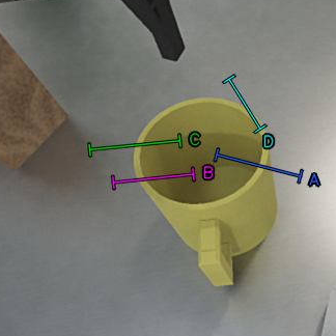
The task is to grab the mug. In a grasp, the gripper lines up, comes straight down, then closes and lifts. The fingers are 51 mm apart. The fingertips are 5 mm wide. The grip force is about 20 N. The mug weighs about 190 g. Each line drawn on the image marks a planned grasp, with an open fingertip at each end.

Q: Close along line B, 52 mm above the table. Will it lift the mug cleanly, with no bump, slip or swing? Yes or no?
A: Yes
